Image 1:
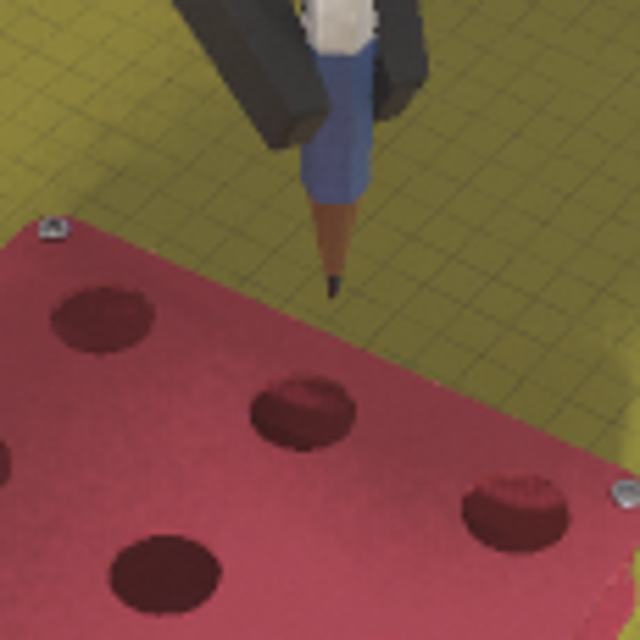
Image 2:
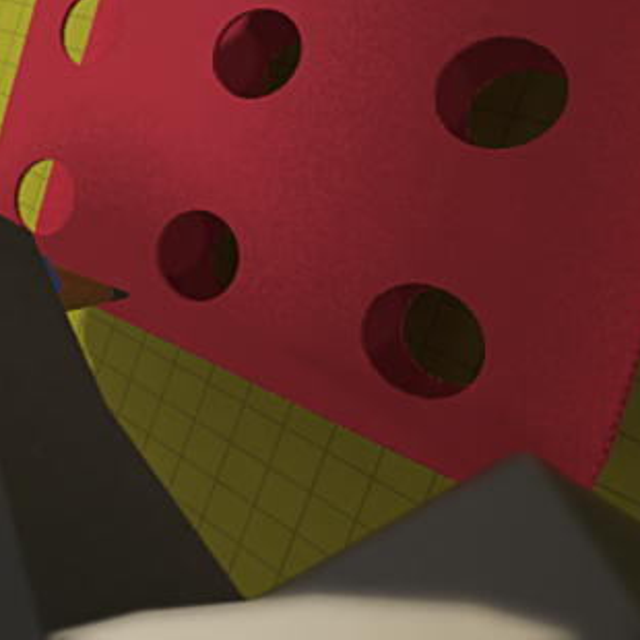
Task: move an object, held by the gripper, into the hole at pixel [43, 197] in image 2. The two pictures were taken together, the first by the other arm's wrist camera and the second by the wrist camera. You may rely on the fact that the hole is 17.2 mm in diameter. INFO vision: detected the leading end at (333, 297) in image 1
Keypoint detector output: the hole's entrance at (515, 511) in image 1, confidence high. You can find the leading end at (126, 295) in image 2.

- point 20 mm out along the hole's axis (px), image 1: (527, 425)
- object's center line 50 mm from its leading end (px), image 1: (337, 43)
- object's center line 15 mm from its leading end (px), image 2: (72, 291)
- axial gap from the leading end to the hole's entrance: 19.2 mm
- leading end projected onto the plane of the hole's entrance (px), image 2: (182, 294)
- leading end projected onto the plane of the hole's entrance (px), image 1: (331, 382)

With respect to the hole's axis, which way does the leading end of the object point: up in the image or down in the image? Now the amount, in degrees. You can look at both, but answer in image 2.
down, 2°

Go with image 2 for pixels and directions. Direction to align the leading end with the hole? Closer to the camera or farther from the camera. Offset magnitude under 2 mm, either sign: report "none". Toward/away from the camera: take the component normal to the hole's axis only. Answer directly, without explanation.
farther

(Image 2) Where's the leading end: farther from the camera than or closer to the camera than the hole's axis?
closer

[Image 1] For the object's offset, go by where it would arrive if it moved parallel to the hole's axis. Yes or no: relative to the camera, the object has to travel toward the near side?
Yes

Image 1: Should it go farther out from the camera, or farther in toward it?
Farther in toward the camera, 24.7 mm.
